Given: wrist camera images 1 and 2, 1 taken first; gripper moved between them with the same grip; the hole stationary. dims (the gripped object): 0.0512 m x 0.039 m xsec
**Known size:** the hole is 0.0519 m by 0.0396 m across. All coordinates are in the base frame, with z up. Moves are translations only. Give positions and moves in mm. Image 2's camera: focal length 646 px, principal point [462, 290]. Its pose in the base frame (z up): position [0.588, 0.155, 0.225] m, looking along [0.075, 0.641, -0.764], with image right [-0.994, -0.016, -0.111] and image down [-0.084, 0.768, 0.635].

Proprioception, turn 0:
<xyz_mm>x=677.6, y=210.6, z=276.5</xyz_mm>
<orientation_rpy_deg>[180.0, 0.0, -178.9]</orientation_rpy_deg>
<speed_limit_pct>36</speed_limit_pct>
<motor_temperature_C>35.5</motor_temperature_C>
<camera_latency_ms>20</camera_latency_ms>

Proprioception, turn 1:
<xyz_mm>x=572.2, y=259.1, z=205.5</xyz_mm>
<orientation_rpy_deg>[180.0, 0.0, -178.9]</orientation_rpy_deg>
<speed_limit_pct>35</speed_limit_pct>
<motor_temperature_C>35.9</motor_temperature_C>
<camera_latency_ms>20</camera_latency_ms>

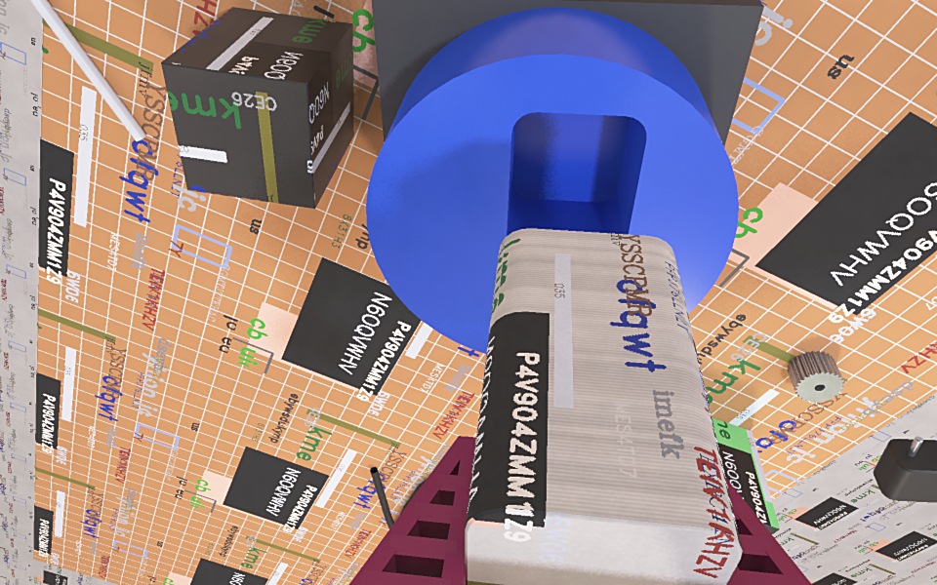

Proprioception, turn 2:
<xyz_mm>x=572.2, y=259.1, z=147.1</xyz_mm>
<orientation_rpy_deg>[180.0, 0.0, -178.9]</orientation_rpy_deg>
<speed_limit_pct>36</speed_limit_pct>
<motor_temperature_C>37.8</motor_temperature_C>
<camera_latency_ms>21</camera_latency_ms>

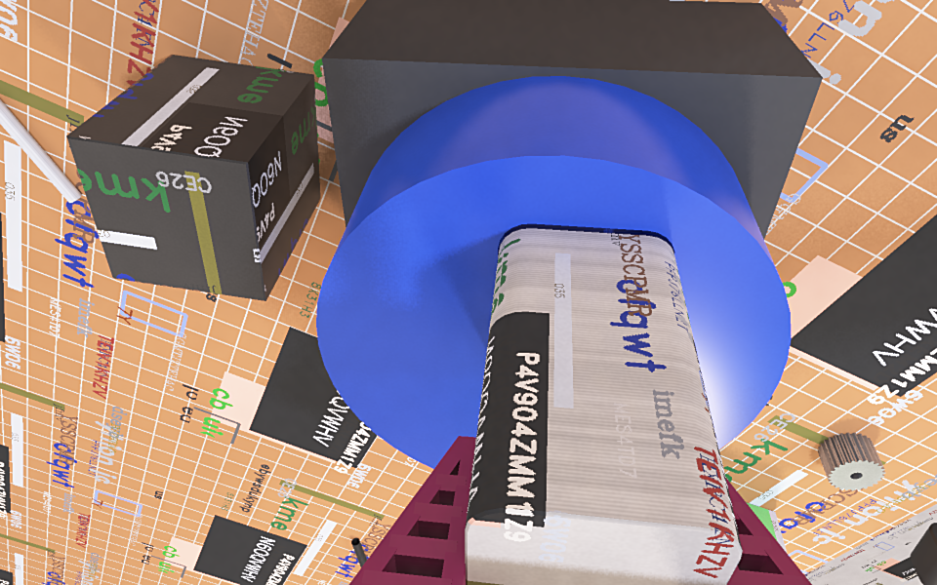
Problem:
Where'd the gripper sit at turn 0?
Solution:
x=677.6, y=210.6, z=276.5
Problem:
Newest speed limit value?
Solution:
36%
